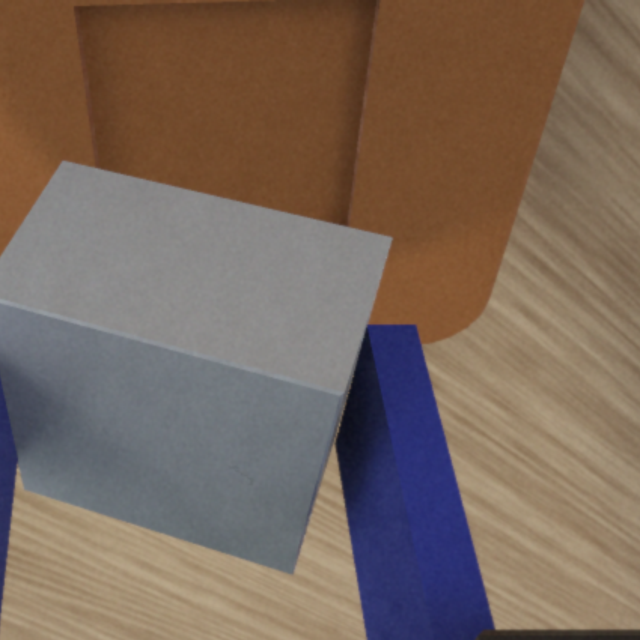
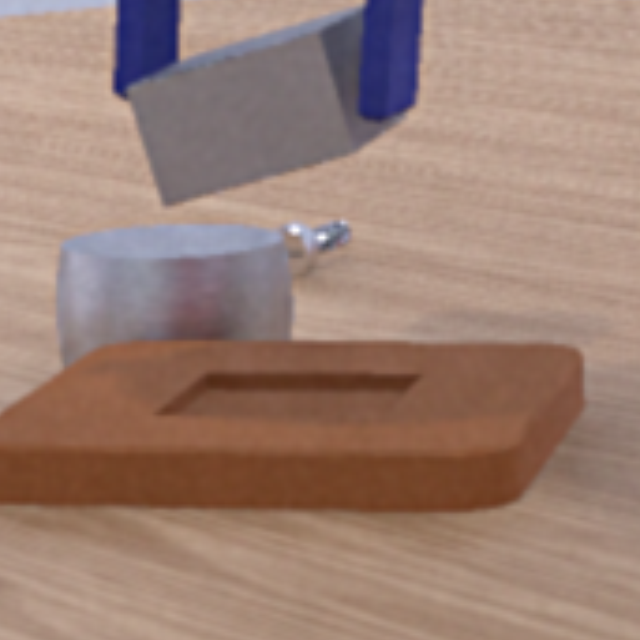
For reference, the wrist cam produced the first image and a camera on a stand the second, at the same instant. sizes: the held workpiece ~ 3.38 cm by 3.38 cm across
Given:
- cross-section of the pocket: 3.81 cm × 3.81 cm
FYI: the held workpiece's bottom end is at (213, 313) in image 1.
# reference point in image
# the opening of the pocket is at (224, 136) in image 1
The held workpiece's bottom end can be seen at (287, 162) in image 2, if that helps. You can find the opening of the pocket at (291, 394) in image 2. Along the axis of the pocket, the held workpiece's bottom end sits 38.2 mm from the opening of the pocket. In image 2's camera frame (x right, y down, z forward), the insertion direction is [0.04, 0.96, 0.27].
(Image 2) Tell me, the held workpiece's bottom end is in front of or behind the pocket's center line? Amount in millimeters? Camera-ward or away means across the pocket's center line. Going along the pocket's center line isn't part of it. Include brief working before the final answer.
Image 2: leading end at (287, 162), pocket at (291, 394)
Image 1: leading end at (213, 313), pocket at (224, 136)
Let g be the gap along the axis, d the offset away from image 2's camera, and s the offset to the right in image 2
s ≈ 0.6 mm
In image 2 it looks 38.0 mm out along the axis: 0.98 g + 0.19 d = 38.0
In image 1 it looks 19.1 mm out along the axis: 0.56 g - 0.8 d - 0.23 s = 19.1
Solving: g = 38.2 mm, d = 2.7 mm
So: Behind, 2.7 mm
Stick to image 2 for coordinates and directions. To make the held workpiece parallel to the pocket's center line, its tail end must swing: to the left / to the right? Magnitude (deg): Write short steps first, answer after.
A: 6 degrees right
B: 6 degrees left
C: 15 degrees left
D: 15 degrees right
Leading end at (287, 162)
20 mm back along its center line: (251, 45)
If it were straight, that would be at (283, 39)
The difference has a component of 32.6 px to the left
At about 6.13 px/mm, that's 32.6 / 6.13 = 5.3 mm
Its tail end leans asin(5.3 / 20) = 15° that way, so its leading end points to the right
So: D
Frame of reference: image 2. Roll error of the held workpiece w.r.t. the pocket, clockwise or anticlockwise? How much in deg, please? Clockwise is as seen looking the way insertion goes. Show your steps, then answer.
Across its leading end, its midline runs from (194, 189) to (382, 135)
Matched to the pocket, that would run from (192, 190) to (384, 134)
So it's rolled about 4° clockwise
So: Clockwise, 4 degrees
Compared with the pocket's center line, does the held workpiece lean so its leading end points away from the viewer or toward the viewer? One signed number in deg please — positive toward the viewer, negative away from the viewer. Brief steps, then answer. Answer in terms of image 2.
If it were straight, the held workpiece would be seen about 83° from end-on
It's seen about 85° from end-on
Its tail end leans 85 - 83 = 2° away from the viewer, so its leading end points toward the viewer
So: +2
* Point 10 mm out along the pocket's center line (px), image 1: (221, 179)
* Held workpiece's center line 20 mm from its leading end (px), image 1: (153, 450)
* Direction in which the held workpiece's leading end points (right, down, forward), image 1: [0.35, -0.78, 0.52]
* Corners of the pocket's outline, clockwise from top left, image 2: (151, 416), (207, 372), (424, 373), (381, 418)
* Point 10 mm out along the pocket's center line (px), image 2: (289, 335)
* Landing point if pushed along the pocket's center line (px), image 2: (294, 391)
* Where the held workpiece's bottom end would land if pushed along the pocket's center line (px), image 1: (224, 120)
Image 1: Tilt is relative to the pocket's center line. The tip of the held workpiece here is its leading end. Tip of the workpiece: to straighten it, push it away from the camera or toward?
Away
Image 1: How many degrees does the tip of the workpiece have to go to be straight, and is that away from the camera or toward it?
2°, away from the camera
